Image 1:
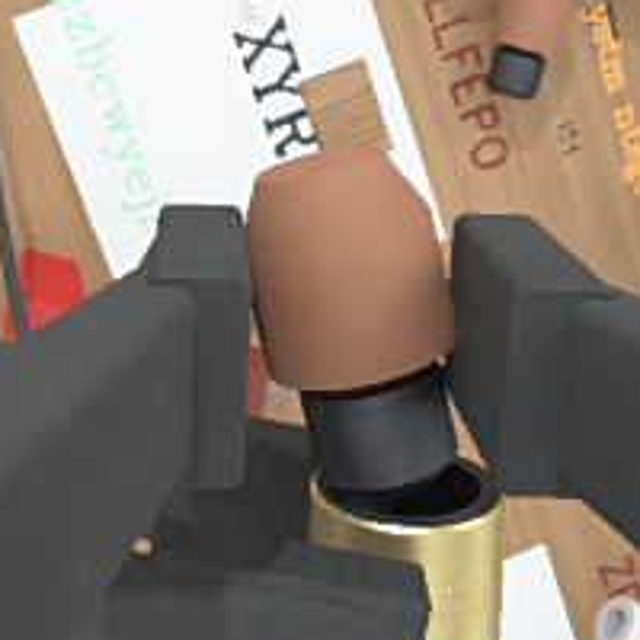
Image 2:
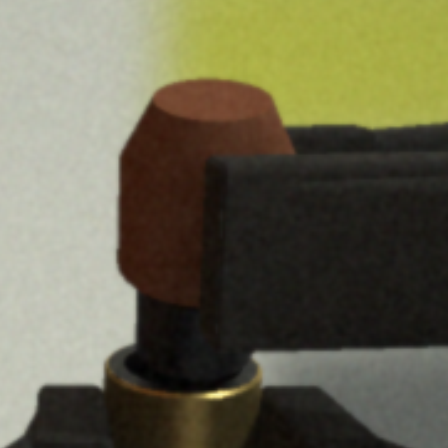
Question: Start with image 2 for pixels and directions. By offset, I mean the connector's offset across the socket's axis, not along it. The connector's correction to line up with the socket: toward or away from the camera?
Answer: Away
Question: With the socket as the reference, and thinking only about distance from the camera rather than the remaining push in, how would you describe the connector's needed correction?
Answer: Further from the camera
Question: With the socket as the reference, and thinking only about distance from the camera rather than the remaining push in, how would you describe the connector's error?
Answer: Closer to the camera than the target
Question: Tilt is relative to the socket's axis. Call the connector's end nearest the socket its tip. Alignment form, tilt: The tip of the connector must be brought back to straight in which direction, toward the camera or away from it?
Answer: The tip must be brought back 13.8° toward the camera.
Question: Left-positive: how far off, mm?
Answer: -1.3 mm
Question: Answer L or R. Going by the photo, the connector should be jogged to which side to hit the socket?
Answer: L
